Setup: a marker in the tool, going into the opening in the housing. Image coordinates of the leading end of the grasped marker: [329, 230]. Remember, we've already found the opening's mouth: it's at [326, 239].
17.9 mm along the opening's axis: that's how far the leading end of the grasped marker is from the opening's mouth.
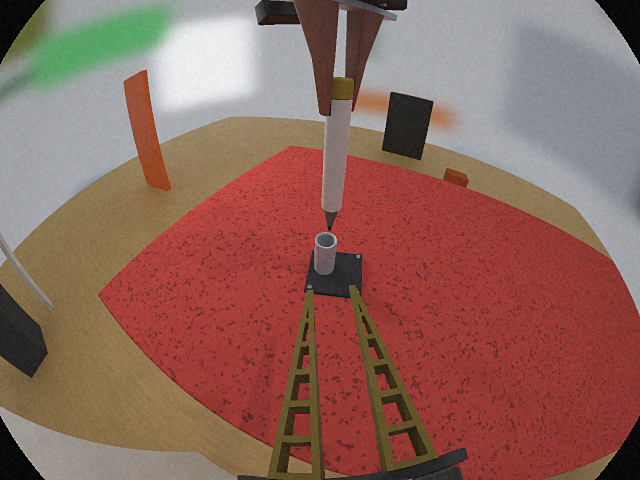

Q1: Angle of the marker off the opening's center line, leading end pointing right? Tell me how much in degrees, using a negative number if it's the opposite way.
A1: 0
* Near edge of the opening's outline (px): [325, 246]
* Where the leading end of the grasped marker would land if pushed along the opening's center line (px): [328, 242]
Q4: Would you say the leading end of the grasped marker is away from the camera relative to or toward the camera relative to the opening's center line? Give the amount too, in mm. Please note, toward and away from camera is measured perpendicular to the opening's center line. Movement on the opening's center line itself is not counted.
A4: Toward, 3.4 mm
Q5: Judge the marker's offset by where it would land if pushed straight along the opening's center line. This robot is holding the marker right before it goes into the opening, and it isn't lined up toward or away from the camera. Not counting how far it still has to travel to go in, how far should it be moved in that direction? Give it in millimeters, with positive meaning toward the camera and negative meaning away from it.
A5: -3.4 mm
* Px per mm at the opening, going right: 0.9
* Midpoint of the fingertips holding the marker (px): [337, 113]
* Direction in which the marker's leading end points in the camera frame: [-0.03, 0.68, 0.73]
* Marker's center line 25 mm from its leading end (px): [330, 211]
